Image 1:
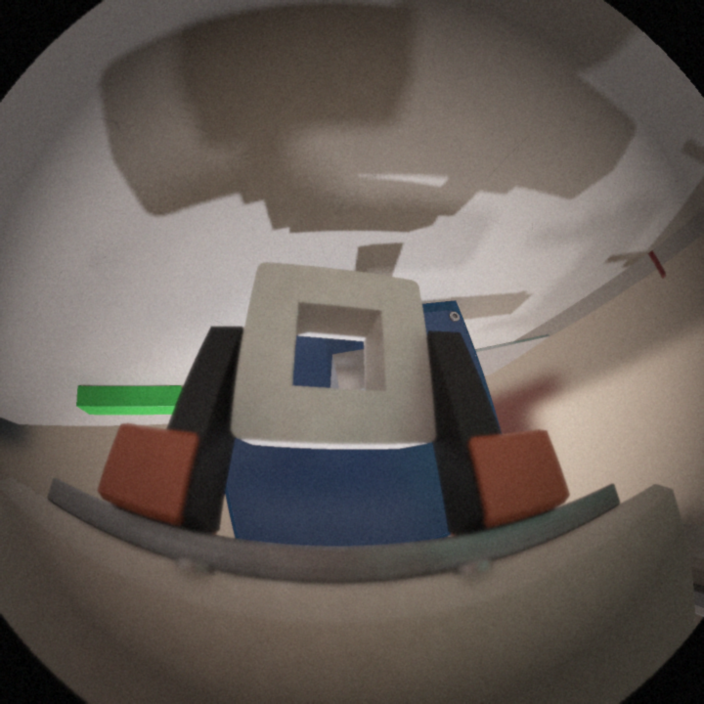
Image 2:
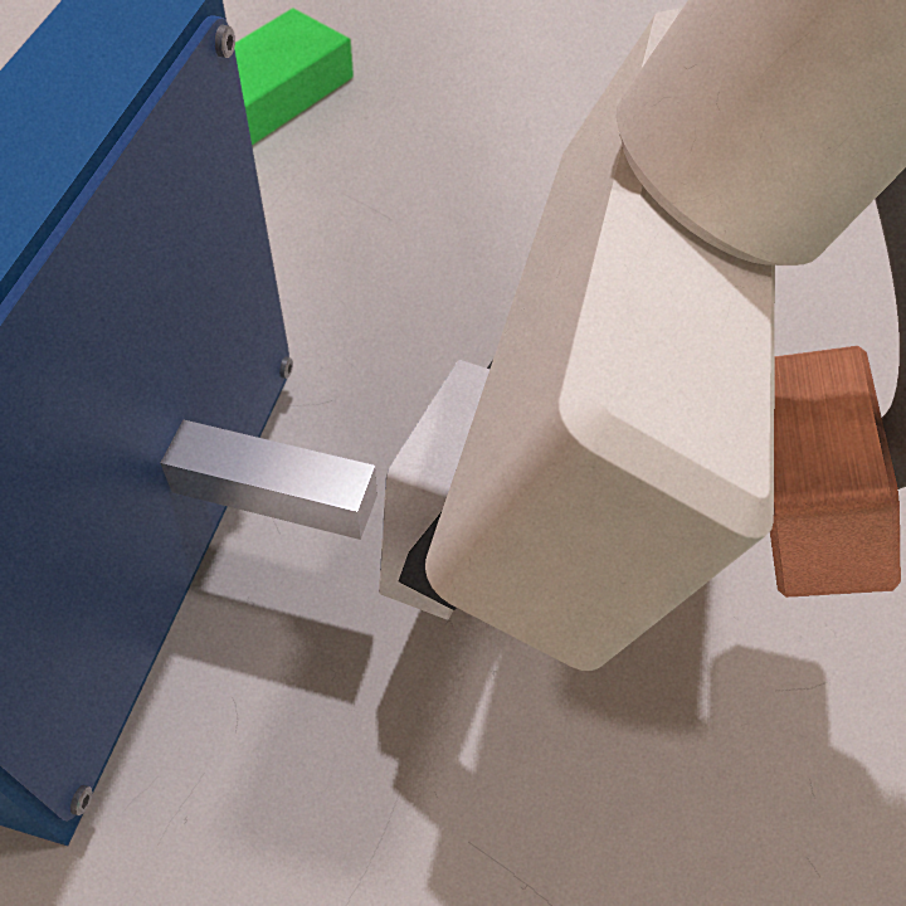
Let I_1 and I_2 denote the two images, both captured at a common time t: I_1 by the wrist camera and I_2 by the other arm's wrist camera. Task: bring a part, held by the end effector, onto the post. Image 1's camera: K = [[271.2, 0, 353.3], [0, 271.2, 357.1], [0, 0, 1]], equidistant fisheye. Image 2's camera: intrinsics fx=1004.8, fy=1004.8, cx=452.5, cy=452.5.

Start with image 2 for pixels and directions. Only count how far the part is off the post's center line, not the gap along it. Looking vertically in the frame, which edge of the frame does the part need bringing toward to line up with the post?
The bottom edge
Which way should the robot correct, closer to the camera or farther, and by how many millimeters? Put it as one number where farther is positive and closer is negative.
-3.0 mm
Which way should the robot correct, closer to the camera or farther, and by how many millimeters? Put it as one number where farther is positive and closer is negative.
-3.0 mm
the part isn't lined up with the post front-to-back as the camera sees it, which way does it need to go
forward, toward the camera
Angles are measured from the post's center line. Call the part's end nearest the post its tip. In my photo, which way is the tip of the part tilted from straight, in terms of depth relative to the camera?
Away from the camera
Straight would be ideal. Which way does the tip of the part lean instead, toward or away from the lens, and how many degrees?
Away from the lens, 4°
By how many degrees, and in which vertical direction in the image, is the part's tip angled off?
6° up
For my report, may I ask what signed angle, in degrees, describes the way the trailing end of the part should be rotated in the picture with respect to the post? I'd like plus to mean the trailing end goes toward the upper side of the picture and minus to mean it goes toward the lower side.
+6°
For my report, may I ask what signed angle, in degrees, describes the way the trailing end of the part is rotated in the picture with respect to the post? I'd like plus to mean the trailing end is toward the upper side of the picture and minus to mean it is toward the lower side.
-6°
